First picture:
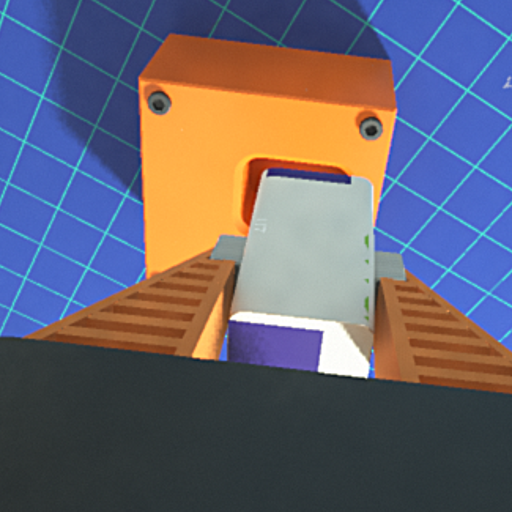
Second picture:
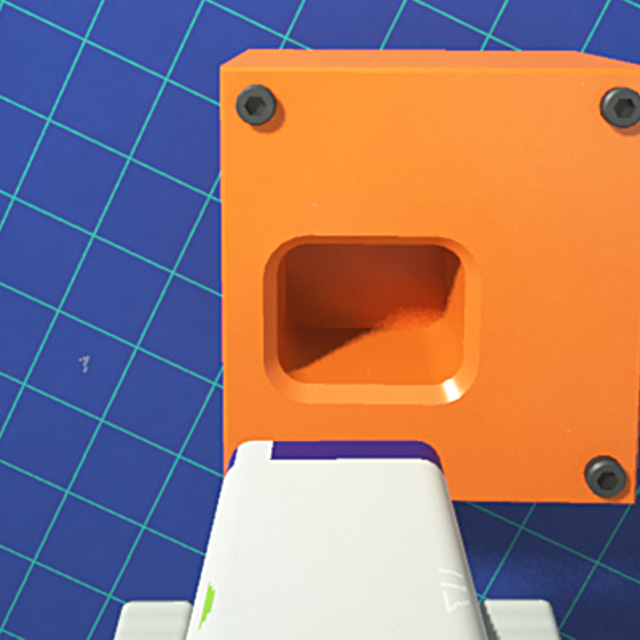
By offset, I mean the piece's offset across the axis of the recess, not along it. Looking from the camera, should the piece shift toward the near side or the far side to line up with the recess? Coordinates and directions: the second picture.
Near side
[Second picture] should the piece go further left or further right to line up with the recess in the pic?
further right
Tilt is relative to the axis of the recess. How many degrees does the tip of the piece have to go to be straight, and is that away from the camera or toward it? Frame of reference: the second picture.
3°, toward the camera
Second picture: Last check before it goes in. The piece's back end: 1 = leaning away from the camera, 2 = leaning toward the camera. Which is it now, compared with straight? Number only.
2
